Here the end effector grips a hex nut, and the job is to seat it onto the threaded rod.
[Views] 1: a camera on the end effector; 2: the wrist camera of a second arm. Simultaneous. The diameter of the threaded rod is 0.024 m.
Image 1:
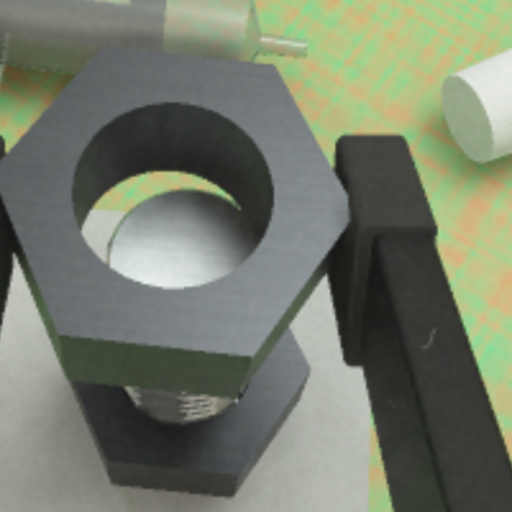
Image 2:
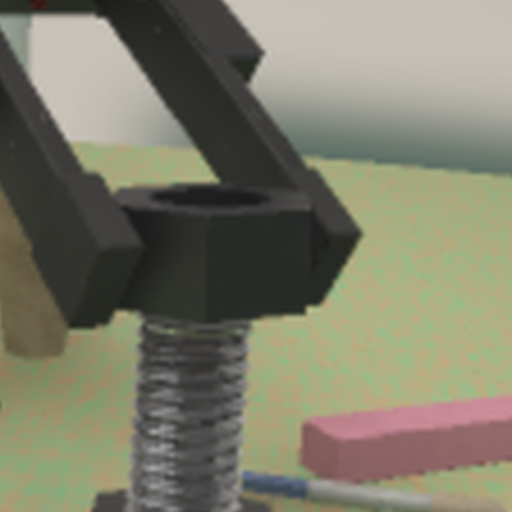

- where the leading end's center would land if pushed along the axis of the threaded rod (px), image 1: (167, 260)
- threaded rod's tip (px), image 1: (188, 260)
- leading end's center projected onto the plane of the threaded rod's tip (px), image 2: (207, 313)
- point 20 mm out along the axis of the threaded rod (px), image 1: (190, 199)
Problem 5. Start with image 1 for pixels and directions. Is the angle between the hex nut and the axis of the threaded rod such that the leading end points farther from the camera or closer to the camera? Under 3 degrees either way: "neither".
neither
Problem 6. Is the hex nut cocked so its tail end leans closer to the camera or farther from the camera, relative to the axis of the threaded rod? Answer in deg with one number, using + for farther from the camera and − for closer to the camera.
-2
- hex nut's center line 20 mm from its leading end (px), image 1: (173, 192)
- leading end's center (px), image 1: (167, 252)
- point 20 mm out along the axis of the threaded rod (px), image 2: (201, 215)
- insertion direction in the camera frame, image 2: [-0.06, 0.93, 0.37]
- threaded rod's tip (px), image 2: (195, 314)
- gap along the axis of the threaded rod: 3.1 mm
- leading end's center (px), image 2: (208, 298)
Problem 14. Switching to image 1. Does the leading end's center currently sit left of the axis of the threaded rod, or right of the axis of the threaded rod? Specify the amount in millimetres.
left, 2.9 mm
